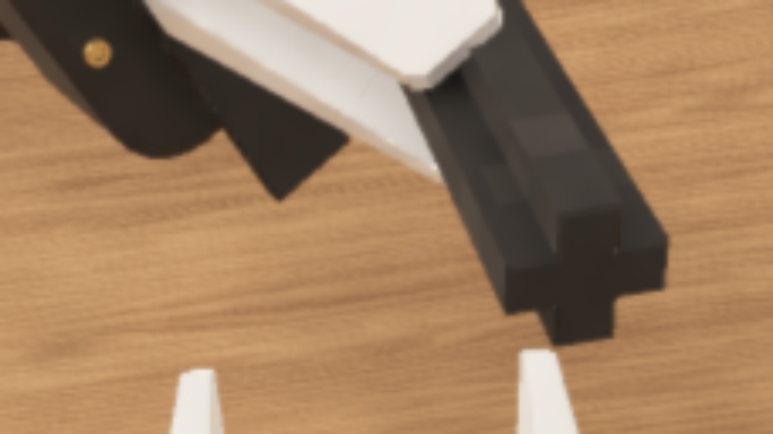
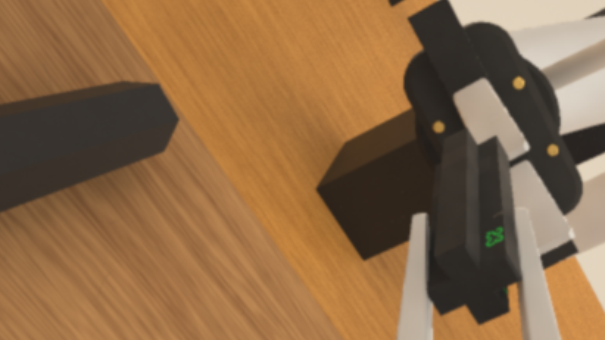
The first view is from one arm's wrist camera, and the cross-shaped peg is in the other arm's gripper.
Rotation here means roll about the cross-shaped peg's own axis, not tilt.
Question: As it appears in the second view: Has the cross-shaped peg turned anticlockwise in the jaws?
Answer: yes
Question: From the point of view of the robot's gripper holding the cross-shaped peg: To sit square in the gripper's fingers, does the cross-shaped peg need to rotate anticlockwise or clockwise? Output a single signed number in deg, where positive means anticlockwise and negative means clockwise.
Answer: -25
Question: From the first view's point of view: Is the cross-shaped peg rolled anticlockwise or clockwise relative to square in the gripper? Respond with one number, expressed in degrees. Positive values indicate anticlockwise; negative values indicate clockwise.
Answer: -25
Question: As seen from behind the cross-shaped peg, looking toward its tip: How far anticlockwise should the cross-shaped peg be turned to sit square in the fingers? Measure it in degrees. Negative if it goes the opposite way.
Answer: -25
